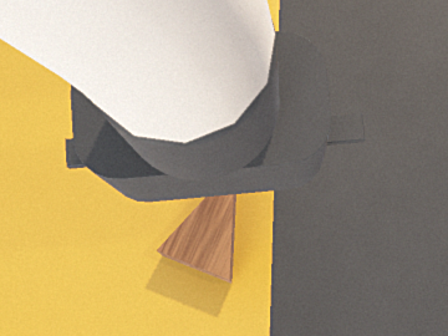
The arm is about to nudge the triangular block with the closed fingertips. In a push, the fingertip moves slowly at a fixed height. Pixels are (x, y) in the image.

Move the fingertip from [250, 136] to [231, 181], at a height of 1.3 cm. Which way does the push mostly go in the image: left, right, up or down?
down

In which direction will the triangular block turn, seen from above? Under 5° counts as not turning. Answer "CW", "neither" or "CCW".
neither
